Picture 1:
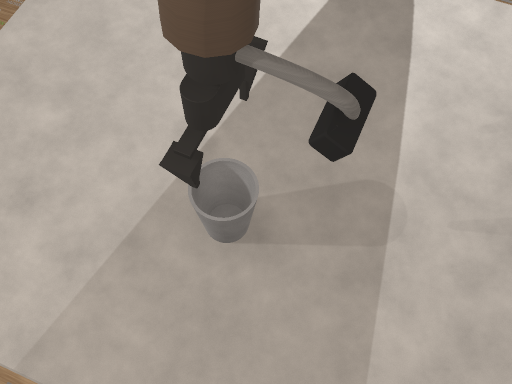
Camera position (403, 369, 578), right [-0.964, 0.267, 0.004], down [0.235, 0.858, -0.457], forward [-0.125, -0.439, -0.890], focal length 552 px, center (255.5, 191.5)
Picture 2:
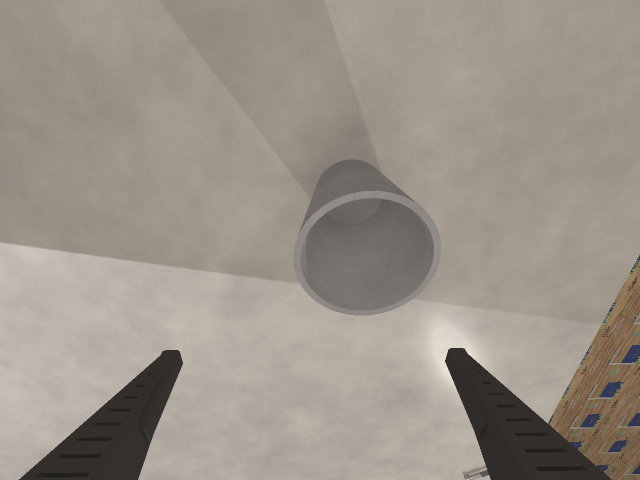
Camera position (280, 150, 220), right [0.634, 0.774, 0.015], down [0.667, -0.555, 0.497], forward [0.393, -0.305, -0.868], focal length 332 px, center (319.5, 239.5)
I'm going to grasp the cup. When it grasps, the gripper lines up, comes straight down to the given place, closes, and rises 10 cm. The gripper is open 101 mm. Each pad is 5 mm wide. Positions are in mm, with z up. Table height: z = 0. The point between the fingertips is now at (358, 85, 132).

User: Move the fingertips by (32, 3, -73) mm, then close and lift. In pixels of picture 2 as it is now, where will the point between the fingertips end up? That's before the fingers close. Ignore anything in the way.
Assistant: (352, 285)

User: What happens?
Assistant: A finger catches its edge, and pushes it aside.
